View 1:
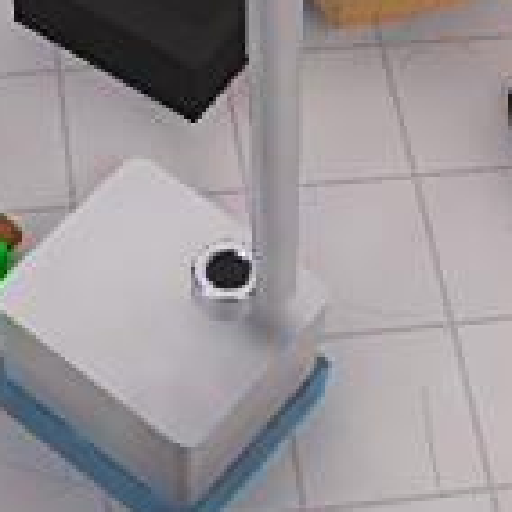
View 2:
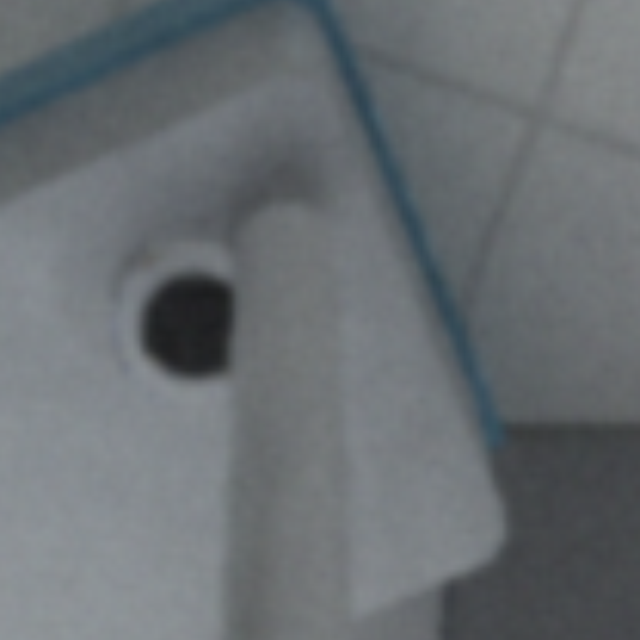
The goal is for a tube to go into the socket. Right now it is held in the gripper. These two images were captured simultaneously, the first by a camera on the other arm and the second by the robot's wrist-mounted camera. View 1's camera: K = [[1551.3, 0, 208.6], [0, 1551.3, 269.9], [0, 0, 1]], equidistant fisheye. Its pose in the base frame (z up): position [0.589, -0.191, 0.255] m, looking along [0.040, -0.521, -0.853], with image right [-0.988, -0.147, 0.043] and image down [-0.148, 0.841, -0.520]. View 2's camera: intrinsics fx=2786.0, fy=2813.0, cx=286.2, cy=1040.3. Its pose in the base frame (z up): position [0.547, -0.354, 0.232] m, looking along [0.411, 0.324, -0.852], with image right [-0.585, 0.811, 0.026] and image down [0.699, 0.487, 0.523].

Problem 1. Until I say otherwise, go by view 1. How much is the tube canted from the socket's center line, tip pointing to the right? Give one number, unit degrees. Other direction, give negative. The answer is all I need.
4
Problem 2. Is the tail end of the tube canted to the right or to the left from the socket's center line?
left
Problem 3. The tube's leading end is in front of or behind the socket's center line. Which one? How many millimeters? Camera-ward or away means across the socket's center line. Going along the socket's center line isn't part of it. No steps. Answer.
2 mm in front
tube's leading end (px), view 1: (275, 285)
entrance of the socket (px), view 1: (227, 269)
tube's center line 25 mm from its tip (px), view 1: (275, 199)
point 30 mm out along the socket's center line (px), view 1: (239, 160)
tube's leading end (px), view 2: (286, 252)
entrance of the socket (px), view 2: (195, 328)
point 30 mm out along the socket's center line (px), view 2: (194, 485)
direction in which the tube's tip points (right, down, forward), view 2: [0.00, -0.59, 0.81]
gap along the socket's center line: 0 mm
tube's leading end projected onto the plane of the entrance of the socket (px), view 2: (286, 250)
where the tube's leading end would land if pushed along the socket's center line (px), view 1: (275, 287)
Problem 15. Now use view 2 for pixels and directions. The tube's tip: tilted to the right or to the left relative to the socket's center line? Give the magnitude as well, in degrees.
2 degrees right
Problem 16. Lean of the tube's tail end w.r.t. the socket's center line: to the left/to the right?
left
